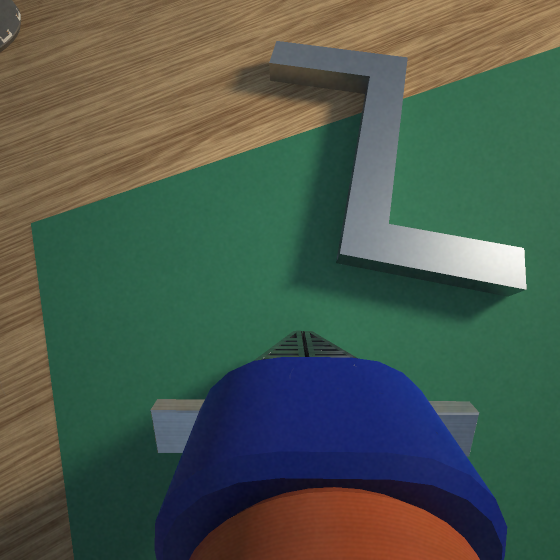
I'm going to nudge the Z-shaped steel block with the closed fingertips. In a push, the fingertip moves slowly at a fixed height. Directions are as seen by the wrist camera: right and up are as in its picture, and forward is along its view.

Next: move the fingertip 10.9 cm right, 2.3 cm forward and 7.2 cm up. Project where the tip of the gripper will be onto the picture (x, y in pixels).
(486, 211)

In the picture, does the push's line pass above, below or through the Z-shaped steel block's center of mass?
Below it

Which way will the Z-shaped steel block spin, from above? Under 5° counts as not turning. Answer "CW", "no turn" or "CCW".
CCW

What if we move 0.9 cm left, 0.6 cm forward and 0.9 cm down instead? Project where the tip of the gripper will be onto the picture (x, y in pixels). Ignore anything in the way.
(284, 358)

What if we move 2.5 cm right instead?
(351, 344)

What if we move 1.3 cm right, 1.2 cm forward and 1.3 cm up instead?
(324, 315)

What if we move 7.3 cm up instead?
(302, 201)

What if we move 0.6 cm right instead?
(313, 344)
